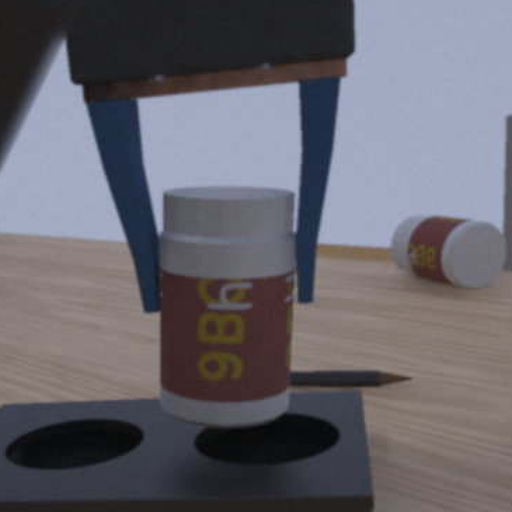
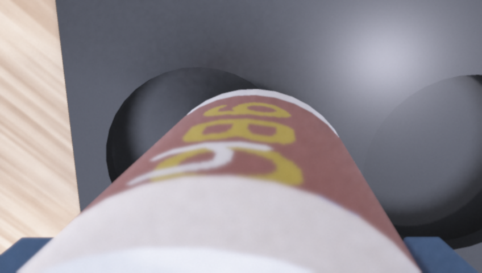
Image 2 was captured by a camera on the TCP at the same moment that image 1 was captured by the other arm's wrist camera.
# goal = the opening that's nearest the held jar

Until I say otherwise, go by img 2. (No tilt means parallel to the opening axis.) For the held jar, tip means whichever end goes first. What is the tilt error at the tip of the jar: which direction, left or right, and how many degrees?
Right, 5°

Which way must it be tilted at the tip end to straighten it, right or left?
left

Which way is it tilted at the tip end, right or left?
right

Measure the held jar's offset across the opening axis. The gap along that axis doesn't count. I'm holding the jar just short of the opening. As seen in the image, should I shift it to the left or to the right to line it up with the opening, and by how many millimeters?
To the left, 14.8 mm

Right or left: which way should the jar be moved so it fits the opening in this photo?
left

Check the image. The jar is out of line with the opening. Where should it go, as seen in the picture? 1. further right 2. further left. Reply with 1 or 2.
2
